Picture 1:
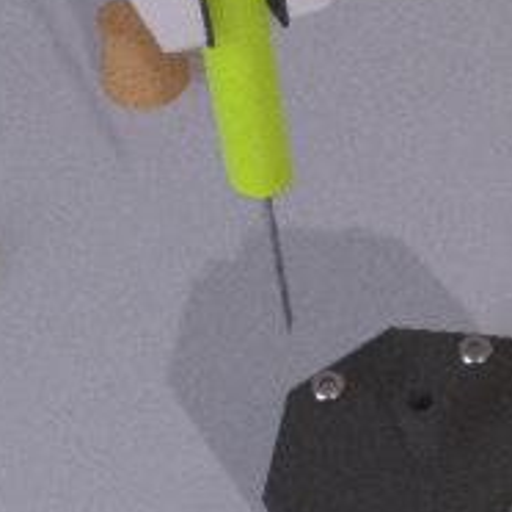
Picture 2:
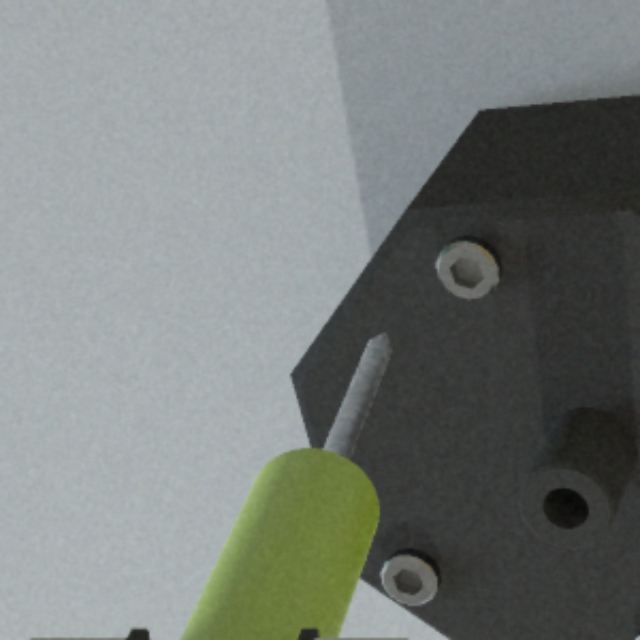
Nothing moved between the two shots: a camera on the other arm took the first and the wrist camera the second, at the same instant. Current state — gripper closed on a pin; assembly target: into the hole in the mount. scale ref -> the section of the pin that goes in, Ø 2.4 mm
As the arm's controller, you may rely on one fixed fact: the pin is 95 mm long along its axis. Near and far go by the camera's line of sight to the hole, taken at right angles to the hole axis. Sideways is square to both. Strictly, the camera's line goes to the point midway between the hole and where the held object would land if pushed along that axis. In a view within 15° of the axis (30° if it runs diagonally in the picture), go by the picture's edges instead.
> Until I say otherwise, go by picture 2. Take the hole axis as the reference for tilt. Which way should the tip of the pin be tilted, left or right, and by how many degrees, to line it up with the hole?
Right, 5 degrees
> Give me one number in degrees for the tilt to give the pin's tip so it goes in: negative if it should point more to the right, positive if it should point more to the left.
-5°
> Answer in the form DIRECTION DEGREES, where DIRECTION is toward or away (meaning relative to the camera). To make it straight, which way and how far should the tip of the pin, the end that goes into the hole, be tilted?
toward 6
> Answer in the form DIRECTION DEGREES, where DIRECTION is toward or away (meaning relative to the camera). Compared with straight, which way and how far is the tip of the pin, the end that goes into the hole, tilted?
away 6
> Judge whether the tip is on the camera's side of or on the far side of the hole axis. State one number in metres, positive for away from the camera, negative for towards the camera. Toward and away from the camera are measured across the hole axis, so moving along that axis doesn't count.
-0.0115
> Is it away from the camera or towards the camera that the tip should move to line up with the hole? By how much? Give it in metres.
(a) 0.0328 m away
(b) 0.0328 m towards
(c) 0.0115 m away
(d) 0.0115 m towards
c
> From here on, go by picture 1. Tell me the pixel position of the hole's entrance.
(421, 400)
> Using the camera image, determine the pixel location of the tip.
(288, 333)
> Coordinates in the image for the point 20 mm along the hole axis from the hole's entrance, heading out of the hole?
(403, 333)
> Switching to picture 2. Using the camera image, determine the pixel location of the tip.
(385, 334)
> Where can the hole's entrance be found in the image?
(565, 508)
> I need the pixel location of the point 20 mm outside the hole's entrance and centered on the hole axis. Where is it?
(520, 611)
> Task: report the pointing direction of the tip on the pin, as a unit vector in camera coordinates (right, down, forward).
[0.00, -0.50, 0.86]
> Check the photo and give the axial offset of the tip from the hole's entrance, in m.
0.0062 m
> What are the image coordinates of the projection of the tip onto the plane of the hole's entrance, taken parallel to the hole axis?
(403, 307)
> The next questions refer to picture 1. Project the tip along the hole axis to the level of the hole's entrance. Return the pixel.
(296, 353)
